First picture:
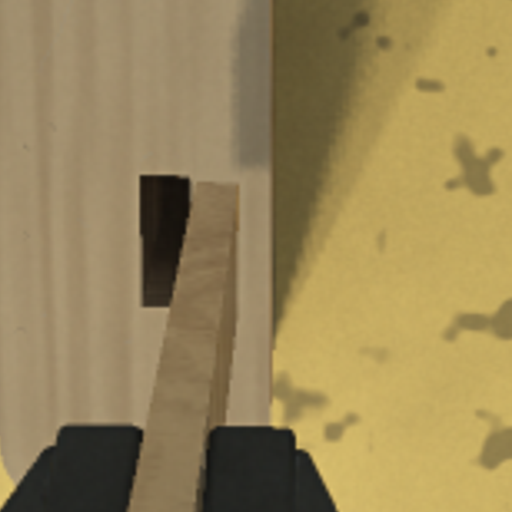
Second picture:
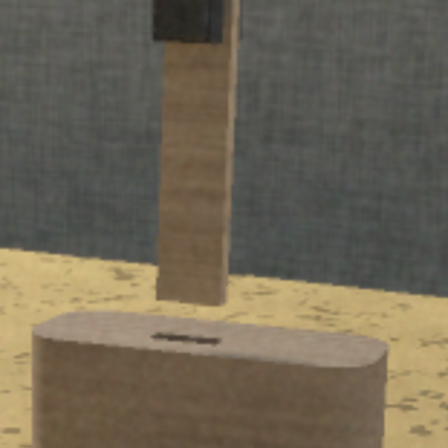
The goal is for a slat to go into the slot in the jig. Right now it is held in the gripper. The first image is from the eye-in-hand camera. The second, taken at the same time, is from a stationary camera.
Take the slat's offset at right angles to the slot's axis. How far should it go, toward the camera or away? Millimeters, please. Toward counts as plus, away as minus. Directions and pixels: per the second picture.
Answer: -7.6 mm
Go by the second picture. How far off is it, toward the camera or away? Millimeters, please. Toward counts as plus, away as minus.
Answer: +7.6 mm
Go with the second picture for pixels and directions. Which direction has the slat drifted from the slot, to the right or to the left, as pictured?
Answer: It has drifted to the right.
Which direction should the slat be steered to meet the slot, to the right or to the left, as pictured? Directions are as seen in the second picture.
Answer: It should be steered to the left.
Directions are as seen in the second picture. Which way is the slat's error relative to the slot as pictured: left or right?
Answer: Right
